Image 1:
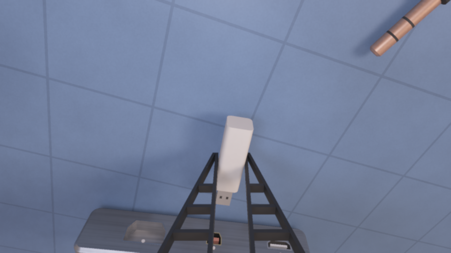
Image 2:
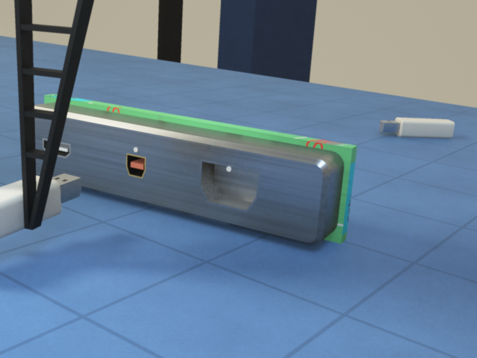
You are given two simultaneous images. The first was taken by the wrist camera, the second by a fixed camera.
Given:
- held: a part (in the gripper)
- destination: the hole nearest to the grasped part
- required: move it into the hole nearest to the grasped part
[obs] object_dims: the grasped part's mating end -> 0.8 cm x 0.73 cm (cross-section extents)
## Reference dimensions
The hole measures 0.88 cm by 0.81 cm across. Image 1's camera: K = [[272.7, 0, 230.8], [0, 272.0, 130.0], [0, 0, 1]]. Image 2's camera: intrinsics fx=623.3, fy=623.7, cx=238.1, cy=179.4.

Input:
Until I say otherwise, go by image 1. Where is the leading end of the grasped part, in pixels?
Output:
(222, 200)
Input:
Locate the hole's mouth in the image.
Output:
(214, 238)
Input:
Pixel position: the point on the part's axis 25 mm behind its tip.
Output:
(230, 165)
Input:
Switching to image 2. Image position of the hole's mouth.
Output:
(135, 166)
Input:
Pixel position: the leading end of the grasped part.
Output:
(73, 185)
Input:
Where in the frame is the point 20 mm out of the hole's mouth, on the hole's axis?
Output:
(103, 176)
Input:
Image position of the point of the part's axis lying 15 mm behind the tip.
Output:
(41, 197)
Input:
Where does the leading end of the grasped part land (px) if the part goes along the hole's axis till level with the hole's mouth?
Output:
(135, 165)
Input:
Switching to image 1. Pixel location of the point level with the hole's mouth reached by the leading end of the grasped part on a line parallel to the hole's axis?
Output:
(214, 238)
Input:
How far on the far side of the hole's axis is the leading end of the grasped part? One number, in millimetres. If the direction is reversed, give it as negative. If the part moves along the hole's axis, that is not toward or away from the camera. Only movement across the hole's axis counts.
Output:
-0.2
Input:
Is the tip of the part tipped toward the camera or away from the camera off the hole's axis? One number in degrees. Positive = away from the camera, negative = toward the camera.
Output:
-3.1
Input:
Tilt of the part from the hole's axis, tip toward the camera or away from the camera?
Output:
Toward
